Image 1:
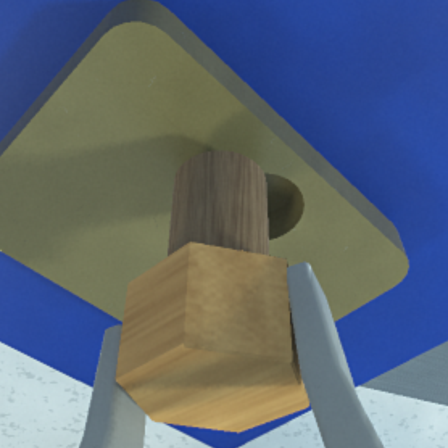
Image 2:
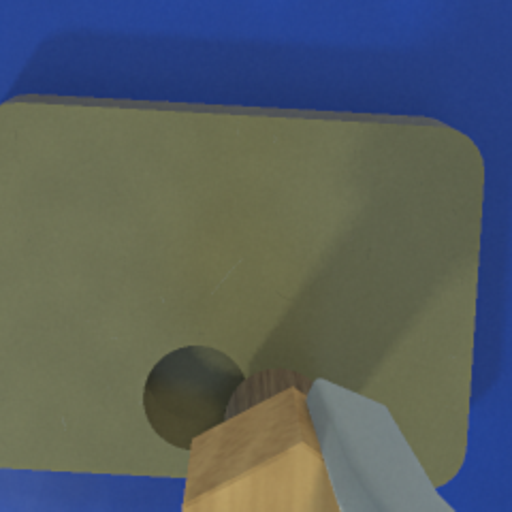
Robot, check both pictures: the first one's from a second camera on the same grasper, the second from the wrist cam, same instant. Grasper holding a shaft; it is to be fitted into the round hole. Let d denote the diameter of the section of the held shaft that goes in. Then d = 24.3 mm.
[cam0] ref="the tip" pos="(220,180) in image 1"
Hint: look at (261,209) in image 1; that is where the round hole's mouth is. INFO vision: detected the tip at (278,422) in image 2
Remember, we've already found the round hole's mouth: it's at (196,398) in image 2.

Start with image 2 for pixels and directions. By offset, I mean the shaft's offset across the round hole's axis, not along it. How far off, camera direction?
4.8 mm too far from the camera.
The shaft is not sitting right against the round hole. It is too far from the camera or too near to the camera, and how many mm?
Too far from the camera, by 4.8 mm.
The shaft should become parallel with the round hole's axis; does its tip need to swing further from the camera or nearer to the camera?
Nearer
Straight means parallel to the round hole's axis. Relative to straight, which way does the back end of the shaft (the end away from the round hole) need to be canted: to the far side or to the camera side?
Far side
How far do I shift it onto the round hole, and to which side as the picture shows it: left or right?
18.0 mm to the left
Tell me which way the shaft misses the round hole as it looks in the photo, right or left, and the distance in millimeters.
Right, 18.0 millimeters
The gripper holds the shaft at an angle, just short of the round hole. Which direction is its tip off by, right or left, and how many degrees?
Right, 2.9 degrees
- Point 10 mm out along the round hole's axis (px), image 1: (264,231)
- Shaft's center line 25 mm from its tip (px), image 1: (218,254)
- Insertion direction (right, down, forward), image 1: [0.00, -0.71, 0.71]
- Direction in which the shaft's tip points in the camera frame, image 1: [0.04, -0.81, 0.59]
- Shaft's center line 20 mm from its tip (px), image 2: (283,462)
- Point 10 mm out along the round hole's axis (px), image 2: (196,421)
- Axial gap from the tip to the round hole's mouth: 5.6 mm
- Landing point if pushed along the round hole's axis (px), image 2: (275,408)
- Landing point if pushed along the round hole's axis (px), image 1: (219,168)
